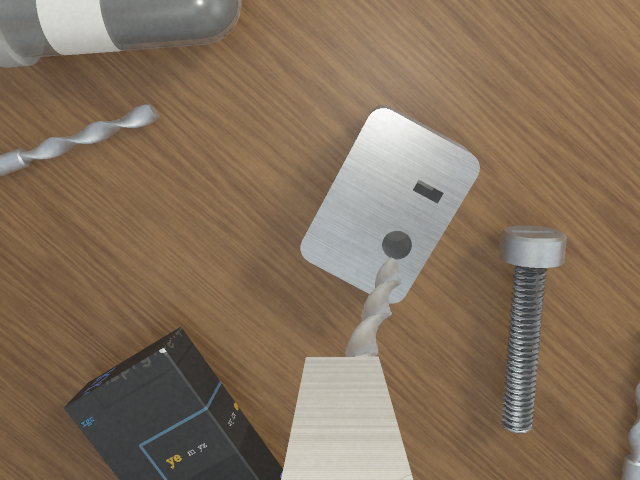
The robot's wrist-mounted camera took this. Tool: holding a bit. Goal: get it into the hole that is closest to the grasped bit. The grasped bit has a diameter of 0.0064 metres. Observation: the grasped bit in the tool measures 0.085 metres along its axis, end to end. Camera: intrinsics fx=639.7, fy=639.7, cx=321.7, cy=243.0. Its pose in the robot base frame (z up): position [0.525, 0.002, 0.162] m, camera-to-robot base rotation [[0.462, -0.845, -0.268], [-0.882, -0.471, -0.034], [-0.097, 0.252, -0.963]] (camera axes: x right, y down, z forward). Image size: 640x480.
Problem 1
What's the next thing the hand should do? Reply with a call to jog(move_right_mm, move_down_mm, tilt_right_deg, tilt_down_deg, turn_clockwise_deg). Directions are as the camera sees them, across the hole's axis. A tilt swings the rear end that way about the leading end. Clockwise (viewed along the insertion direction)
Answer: jog(1.3, -0.1, 9, -8, 0)
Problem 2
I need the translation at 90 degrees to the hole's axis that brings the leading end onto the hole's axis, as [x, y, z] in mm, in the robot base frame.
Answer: [0.7, -1.1, 0.0]
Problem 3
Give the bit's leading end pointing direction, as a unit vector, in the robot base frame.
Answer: [0.20, -0.08, -0.98]
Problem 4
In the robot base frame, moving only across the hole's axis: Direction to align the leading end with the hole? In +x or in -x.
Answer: +x
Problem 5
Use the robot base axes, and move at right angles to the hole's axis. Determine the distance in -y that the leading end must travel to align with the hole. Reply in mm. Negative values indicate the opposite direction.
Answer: 1.1
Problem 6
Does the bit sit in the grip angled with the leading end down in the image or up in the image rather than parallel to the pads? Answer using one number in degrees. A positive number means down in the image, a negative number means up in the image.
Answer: -8
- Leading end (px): (393, 269)
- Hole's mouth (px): (396, 245)
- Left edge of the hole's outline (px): (382, 244)
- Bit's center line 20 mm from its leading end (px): (379, 305)
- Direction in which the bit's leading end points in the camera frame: [0.26, -0.37, 0.89]
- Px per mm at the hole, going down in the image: 3.4
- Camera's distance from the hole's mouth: 18.5 cm
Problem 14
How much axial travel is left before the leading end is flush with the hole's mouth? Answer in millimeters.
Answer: Unclear from nearly end-on: probably 16 to 36 mm. A side view would settle it.
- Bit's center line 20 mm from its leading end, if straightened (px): (393, 295)
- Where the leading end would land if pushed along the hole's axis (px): (392, 245)
